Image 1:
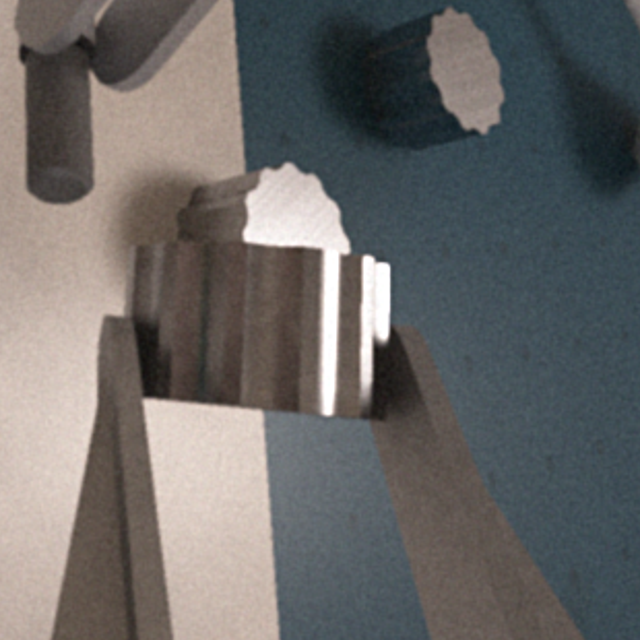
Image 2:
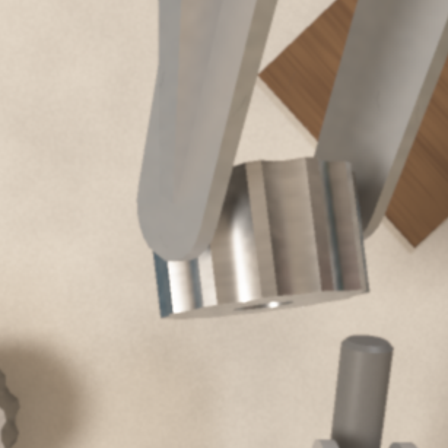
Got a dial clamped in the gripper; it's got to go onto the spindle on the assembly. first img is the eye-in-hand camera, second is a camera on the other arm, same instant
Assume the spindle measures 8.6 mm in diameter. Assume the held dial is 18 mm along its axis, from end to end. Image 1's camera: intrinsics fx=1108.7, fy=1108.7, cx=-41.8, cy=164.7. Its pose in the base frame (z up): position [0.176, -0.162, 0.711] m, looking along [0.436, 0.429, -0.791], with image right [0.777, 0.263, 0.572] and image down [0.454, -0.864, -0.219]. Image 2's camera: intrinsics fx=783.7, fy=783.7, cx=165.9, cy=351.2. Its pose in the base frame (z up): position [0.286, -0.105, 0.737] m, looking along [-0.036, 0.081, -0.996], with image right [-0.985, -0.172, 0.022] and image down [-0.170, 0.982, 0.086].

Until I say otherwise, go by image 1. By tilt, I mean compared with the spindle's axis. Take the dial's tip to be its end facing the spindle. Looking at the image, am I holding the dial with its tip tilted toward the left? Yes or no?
No
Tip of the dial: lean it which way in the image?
Left
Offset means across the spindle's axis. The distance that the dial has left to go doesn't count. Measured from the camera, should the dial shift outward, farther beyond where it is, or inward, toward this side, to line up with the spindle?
Inward
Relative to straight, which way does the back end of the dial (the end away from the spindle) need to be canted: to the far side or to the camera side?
Camera side
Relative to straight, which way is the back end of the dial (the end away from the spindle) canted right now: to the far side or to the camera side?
Far side
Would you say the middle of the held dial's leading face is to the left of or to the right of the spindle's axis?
Right
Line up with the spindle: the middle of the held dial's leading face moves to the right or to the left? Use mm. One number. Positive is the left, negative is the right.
22.9
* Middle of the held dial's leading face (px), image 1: (253, 260)
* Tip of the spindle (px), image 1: (60, 191)
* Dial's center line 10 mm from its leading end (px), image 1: (250, 343)
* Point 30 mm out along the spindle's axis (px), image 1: (65, 424)
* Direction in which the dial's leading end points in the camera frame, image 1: [0.09, -0.98, 0.20]
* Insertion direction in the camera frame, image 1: [0.03, -0.85, 0.53]
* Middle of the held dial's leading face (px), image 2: (263, 306)
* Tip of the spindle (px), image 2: (367, 340)
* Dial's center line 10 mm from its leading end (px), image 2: (255, 238)
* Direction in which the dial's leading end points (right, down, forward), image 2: [0.12, 0.99, -0.02]
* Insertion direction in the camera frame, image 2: [-0.04, 0.95, 0.30]
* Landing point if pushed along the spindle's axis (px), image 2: (259, 359)
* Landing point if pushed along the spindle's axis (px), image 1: (246, 201)
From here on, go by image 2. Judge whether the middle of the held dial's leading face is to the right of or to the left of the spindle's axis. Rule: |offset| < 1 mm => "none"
Left
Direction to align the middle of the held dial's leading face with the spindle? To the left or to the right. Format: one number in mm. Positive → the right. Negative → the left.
16.4
